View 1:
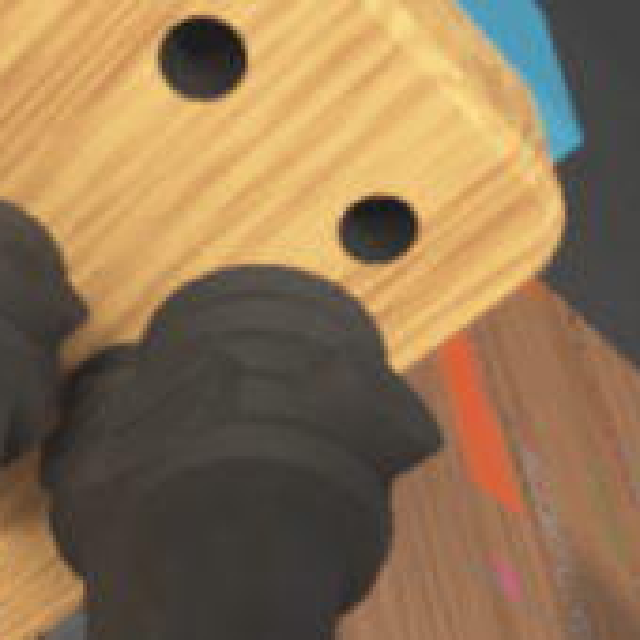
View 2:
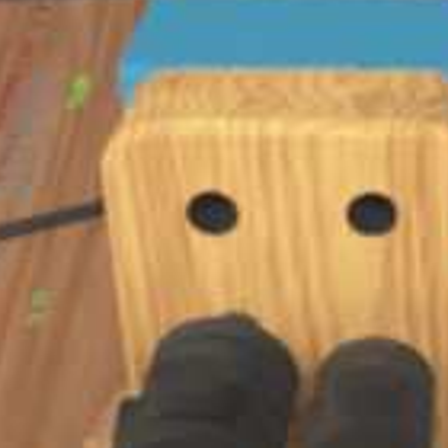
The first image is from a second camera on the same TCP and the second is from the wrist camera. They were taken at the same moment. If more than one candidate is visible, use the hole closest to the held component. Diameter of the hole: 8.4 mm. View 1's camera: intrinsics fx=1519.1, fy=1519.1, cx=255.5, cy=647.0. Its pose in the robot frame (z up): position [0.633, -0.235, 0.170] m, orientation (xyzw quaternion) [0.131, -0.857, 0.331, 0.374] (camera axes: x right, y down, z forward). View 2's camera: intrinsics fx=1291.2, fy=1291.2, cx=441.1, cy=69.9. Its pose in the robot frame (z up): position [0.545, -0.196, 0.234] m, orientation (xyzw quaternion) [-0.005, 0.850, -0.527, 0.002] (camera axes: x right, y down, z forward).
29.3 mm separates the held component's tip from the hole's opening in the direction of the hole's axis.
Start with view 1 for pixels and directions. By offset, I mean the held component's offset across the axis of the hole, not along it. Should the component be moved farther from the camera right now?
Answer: No

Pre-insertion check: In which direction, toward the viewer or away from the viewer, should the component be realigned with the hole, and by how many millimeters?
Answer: Toward the viewer, 7 mm

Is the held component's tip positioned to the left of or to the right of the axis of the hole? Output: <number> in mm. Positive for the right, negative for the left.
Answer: +5

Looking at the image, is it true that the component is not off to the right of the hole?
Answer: No

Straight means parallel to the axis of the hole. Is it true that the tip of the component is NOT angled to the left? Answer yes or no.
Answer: yes

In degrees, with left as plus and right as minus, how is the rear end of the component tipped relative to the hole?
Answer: +3°
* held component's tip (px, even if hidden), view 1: (266, 300)
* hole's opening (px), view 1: (202, 59)
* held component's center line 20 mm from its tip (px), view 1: (258, 458)
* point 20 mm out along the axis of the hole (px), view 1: (202, 173)
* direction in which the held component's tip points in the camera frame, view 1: [0.04, -0.75, 0.66]
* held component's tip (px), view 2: (237, 330)
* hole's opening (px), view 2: (212, 213)
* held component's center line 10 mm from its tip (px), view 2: (224, 379)
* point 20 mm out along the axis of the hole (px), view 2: (189, 287)
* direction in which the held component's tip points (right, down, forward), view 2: [0.04, -0.49, 0.87]
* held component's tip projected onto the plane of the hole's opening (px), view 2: (264, 217)
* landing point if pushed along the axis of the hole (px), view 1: (258, 123)
